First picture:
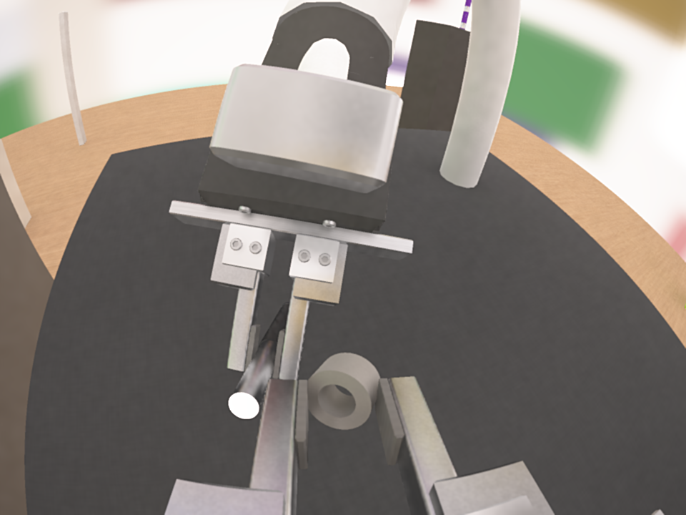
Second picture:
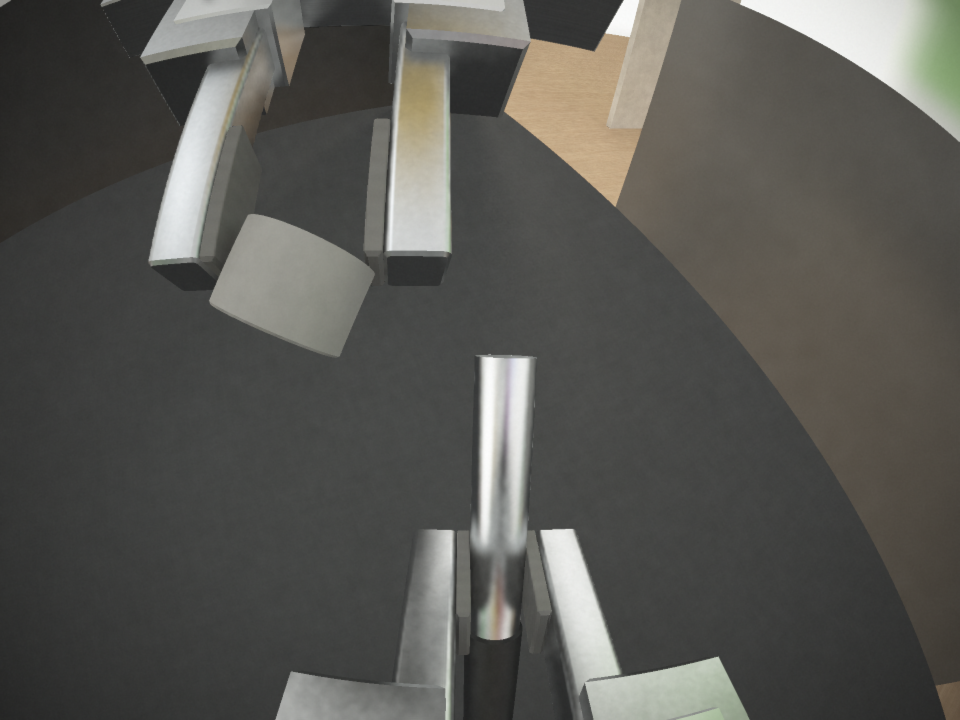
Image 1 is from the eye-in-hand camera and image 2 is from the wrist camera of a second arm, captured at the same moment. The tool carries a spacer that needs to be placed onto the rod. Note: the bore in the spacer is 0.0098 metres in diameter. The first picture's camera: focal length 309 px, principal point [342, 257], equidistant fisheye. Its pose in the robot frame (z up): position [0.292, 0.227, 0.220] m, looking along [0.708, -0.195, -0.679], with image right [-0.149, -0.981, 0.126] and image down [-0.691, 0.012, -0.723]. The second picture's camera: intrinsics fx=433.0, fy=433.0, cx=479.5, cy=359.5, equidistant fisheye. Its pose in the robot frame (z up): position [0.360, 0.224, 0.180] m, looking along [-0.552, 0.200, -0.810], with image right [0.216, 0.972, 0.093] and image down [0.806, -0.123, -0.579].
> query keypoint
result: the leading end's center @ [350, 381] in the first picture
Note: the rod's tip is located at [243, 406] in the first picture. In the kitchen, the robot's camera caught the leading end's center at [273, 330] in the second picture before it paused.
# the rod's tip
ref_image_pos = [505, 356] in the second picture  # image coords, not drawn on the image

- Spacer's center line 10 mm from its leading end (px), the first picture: [337, 399]
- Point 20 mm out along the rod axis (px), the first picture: [225, 445]
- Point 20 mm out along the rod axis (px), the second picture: [509, 226]
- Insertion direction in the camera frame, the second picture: [-0.03, 1.00, 0.06]
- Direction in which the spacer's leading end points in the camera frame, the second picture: [-0.38, 0.92, -0.06]
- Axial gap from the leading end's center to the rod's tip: 3 mm
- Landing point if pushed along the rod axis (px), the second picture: [273, 357]
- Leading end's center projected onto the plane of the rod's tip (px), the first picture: [349, 375]

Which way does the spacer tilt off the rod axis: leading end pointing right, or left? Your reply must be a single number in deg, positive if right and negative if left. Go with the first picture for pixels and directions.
21

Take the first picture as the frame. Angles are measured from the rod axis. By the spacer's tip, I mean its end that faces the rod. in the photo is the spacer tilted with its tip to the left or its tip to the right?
right

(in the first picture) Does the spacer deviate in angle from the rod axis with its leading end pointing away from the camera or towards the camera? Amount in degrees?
Towards, 7°

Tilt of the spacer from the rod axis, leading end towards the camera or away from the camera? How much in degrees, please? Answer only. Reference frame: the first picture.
Towards, 7°

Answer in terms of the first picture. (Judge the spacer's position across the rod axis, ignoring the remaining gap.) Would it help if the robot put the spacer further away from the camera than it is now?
Yes

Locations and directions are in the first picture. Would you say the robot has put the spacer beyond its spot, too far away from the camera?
No

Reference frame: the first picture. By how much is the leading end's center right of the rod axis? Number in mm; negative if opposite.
29

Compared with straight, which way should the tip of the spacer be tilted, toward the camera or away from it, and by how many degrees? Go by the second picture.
Away from the camera, 3°

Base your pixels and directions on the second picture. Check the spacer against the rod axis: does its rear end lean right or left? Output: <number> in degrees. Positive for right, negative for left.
22

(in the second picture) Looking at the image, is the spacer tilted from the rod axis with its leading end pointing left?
Yes

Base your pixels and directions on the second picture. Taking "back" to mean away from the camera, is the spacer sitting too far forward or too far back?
too far forward

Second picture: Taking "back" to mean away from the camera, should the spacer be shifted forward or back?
back
